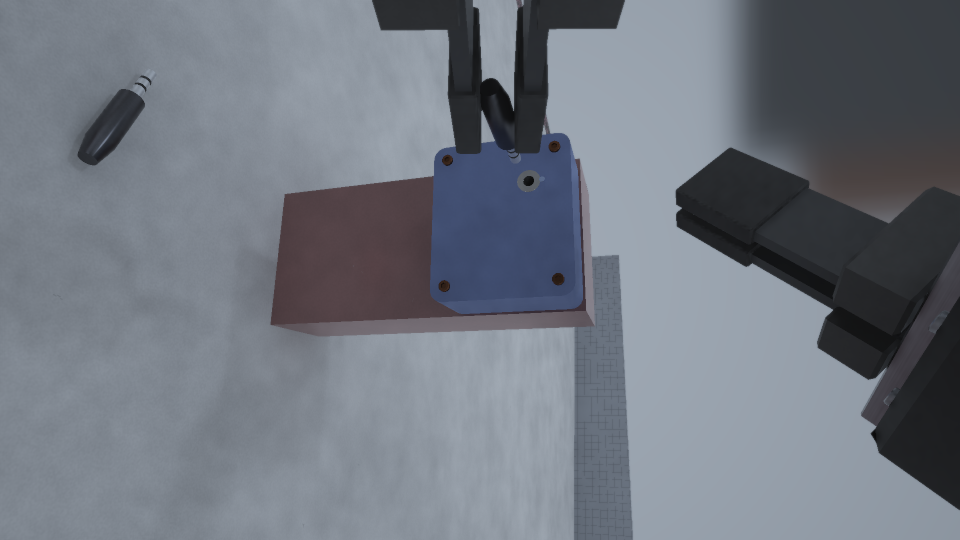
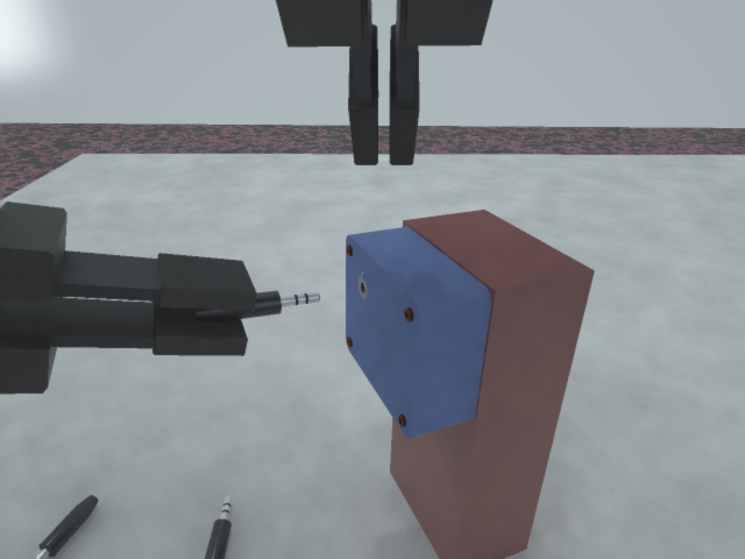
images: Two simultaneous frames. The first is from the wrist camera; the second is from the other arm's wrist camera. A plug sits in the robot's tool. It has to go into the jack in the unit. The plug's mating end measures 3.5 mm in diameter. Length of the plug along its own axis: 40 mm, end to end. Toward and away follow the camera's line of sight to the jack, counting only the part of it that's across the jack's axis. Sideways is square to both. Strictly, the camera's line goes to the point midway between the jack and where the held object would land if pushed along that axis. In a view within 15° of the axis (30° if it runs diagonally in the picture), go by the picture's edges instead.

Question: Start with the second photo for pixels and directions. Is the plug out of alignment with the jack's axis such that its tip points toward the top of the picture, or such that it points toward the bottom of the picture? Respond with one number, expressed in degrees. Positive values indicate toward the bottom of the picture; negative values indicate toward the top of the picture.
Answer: 3
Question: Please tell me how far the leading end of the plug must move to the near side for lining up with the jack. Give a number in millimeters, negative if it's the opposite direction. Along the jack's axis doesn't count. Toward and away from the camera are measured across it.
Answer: 1
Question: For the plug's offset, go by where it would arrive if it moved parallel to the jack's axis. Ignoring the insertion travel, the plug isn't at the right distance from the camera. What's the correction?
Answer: Bring it closer to the camera.
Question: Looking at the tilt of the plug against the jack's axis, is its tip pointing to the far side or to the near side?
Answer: Far side
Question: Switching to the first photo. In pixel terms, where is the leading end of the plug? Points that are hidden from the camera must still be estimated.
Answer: (515, 159)
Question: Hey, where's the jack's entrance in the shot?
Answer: (528, 181)
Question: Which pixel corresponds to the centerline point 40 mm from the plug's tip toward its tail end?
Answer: (490, 87)
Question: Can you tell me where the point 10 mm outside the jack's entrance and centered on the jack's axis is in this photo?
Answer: (522, 168)
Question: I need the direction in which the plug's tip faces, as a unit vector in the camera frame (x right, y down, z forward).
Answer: [0.22, 0.25, 0.94]
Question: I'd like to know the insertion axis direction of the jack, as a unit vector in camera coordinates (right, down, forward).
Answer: [0.27, 0.25, 0.93]
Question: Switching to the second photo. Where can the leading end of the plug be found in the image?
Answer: (318, 297)
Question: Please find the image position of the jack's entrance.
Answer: (362, 287)
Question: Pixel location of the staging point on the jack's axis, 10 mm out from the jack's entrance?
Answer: (335, 292)
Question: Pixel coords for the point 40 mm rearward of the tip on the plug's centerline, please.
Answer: (196, 312)
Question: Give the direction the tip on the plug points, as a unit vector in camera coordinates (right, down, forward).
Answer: [0.92, -0.11, 0.38]
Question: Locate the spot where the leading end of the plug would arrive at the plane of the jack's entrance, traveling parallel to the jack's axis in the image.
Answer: (362, 289)
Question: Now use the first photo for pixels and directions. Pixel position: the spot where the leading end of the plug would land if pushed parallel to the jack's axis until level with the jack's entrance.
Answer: (526, 179)
